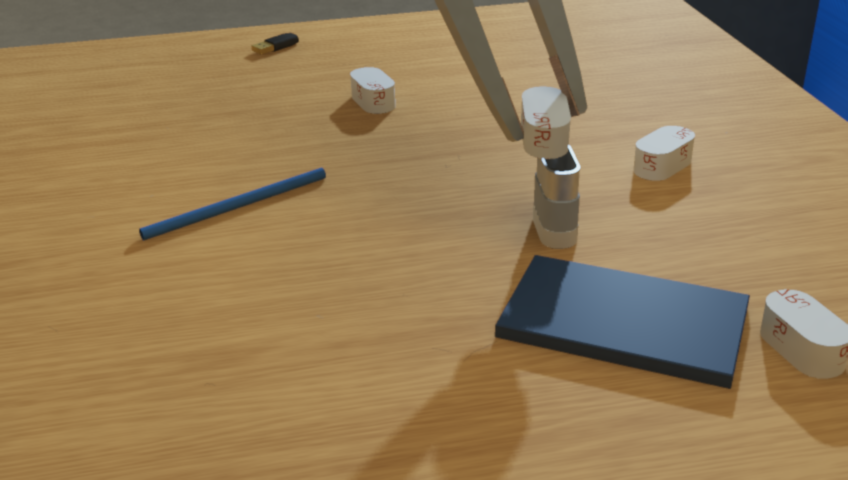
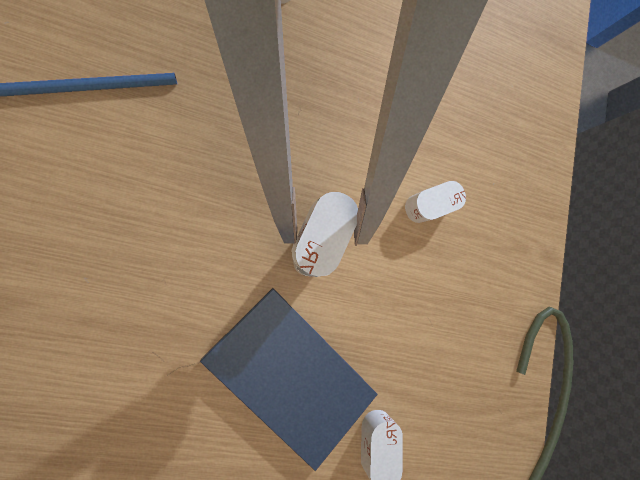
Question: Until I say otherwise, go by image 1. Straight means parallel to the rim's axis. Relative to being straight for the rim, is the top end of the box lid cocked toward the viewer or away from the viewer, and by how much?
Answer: Toward the viewer, 4.9°

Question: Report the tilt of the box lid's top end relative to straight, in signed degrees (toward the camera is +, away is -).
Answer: +4.9°

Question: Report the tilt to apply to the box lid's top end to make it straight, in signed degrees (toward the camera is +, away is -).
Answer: -4.9°

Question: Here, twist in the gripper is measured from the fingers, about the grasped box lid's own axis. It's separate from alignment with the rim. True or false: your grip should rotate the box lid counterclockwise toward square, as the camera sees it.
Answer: True

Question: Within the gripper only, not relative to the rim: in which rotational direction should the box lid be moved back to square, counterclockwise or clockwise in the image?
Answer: Counterclockwise

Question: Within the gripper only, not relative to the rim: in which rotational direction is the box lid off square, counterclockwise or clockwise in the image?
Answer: Clockwise

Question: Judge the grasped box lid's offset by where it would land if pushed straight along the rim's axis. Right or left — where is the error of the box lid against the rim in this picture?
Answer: Left

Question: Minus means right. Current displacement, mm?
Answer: 7.2 mm

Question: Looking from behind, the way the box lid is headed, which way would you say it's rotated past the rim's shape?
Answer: Clockwise.
